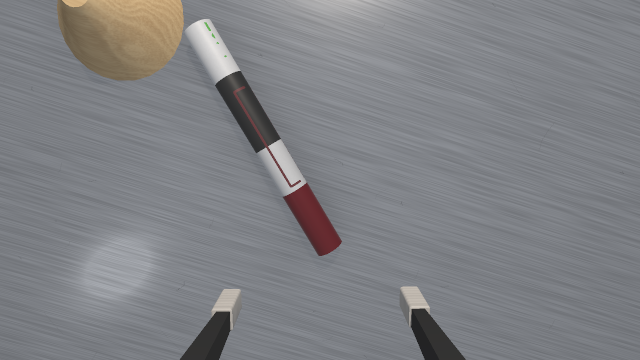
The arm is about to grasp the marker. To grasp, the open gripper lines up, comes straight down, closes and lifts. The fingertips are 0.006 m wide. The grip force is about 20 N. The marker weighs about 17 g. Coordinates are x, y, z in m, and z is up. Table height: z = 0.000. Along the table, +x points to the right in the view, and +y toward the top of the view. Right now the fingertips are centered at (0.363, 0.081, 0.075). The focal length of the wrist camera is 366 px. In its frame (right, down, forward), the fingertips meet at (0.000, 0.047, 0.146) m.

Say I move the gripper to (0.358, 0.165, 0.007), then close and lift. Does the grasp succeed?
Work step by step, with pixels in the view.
Open fingertips: (253, 94) and (369, 93)
Their height above the table: 0.007 m
Way in: a finger hits the marker at (239, 101).
Answer: No.

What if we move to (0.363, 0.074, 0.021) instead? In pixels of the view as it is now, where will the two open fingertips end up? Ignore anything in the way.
(262, 263) and (377, 262)

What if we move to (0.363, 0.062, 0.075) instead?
(243, 341) and (397, 339)

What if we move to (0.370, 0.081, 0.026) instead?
(274, 254) and (392, 253)

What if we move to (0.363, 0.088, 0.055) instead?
(249, 263) and (389, 261)

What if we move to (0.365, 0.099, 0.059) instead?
(252, 242) and (397, 241)

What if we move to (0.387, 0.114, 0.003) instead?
(306, 185) and (415, 184)

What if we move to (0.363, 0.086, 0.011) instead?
(264, 236) and (375, 234)
